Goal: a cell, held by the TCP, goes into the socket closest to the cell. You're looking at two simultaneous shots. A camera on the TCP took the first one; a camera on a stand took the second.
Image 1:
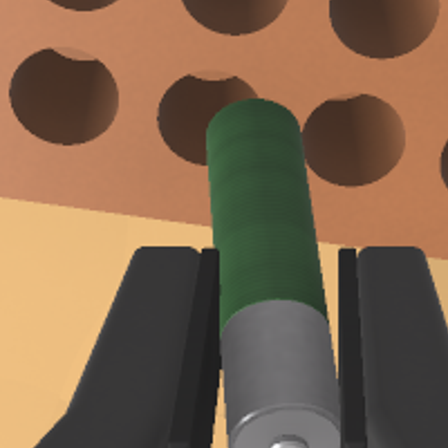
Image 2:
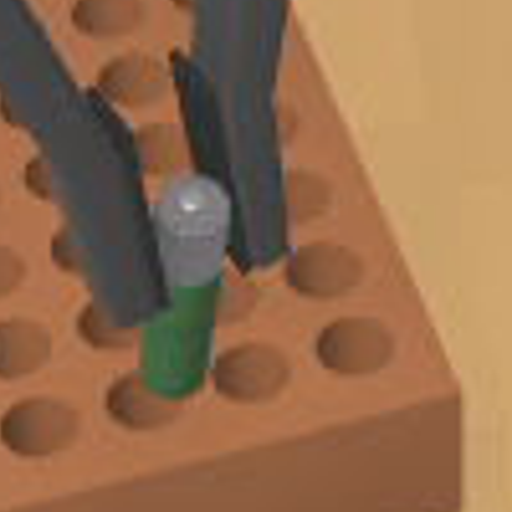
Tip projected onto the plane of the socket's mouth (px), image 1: (252, 118)
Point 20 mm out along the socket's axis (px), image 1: (209, 208)
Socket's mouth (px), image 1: (211, 119)
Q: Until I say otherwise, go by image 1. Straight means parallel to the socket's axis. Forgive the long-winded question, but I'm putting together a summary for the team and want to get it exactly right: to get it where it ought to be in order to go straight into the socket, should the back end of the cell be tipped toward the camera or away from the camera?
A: Toward
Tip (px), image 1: (253, 134)
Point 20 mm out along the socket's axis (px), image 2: (136, 310)
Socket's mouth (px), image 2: (145, 399)
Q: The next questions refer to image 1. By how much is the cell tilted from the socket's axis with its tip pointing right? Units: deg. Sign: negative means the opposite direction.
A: -3
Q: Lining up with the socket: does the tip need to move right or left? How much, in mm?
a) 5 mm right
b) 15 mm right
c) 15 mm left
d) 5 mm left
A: d
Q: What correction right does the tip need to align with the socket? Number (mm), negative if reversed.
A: -5
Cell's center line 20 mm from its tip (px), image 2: (182, 297)
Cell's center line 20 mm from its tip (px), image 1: (266, 258)
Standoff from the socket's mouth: 4 mm
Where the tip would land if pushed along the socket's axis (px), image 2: (174, 387)
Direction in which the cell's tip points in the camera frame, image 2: [-0.13, 0.52, 0.84]
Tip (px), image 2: (172, 370)
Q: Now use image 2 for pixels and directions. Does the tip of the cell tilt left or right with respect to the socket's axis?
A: Left
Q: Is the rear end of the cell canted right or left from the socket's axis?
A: Right
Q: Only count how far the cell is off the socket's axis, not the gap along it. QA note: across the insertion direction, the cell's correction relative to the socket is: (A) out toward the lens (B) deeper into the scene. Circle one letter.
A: A
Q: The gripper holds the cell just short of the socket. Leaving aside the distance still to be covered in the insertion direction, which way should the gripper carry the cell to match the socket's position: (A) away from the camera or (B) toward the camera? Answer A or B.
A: B
